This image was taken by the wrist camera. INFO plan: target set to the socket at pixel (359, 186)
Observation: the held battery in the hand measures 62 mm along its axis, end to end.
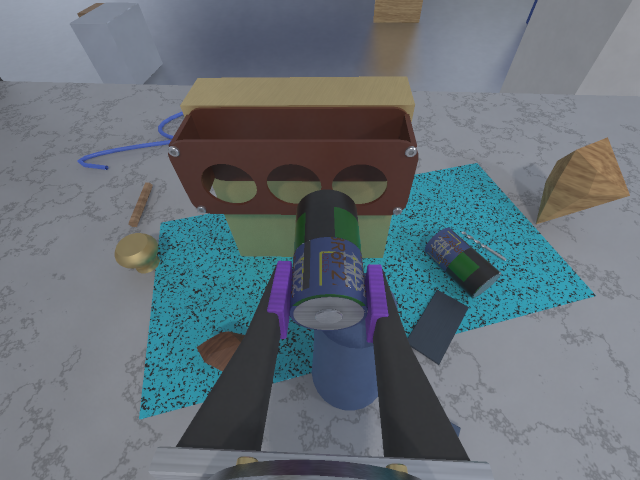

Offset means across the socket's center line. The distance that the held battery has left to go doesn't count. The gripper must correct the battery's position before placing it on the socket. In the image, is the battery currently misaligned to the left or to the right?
To the left

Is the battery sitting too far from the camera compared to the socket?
No

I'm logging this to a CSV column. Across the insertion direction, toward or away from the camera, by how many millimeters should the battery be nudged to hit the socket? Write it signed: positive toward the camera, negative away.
-7.5

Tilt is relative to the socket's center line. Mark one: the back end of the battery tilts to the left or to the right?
right

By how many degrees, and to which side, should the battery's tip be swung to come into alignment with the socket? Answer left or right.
3 degrees, right

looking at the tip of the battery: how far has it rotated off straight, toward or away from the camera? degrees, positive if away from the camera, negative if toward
+2°

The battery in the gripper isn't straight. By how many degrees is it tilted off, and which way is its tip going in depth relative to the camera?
2°, tip away from the camera

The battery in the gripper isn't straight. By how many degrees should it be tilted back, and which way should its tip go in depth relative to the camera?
2°, tip toward the camera
